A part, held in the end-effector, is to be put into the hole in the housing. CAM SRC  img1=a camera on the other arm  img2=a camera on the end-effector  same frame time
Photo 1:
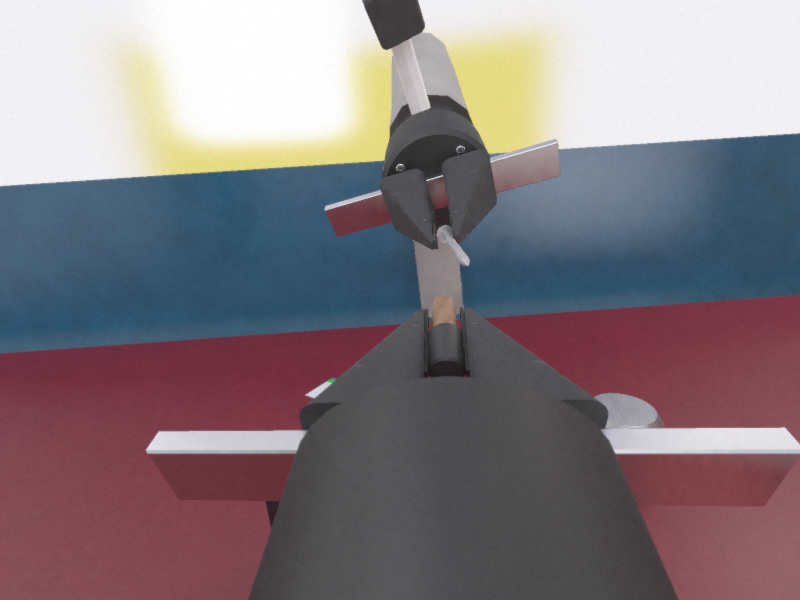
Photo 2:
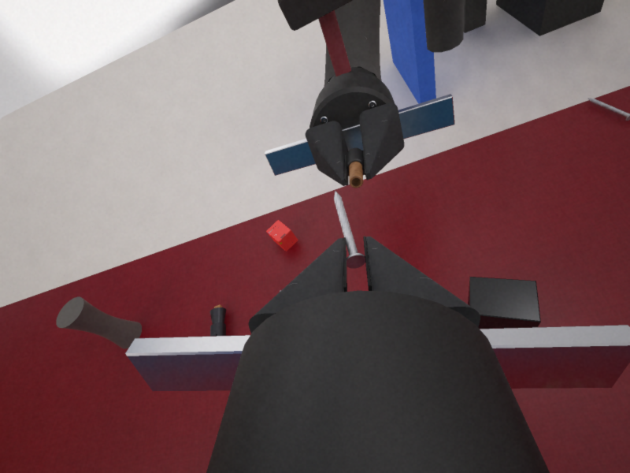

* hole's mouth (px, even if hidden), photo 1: (443, 304)
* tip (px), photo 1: (468, 265)
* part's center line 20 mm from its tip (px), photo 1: (456, 250)
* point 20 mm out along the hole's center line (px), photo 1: (442, 275)
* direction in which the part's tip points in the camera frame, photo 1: [0.09, 0.39, -0.92]
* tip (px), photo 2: (335, 191)
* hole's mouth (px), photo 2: (356, 182)
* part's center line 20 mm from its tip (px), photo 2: (342, 217)
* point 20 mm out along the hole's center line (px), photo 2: (357, 201)
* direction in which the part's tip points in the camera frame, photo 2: [-0.13, -0.70, 0.71]
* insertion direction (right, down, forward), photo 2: [0.07, -0.63, 0.78]
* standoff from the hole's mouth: 1.55 cm
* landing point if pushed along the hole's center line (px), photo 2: (336, 176)
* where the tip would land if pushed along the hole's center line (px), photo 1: (471, 287)
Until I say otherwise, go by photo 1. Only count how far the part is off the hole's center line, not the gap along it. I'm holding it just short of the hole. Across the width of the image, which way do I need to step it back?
To the left.
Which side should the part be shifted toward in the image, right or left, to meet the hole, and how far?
Left, 9.9 mm
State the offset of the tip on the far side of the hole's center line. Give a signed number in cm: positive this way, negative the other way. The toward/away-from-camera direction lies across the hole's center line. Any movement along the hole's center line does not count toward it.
-0.58
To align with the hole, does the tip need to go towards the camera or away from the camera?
away
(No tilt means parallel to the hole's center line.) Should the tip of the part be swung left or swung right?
It should be swung left.
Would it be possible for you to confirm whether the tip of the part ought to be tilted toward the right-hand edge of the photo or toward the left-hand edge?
It ought to be tilted toward the left-hand edge.
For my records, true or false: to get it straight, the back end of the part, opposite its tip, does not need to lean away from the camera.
True
